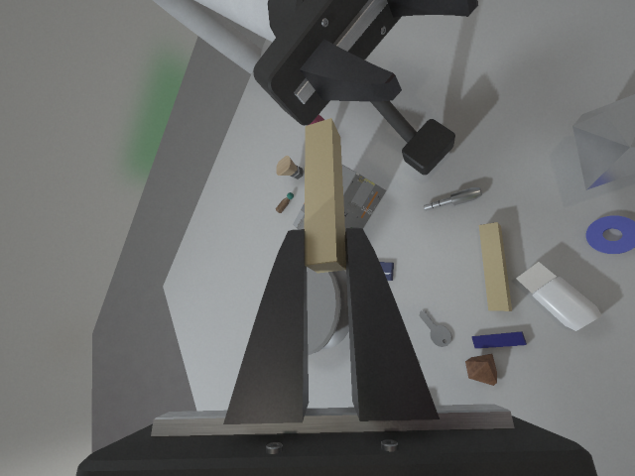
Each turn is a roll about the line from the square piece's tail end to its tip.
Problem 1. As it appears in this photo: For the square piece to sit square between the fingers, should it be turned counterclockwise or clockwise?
clockwise

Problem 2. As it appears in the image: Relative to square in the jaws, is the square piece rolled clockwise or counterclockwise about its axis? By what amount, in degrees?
20° counterclockwise

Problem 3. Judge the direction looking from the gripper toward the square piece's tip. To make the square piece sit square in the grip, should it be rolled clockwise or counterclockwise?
clockwise
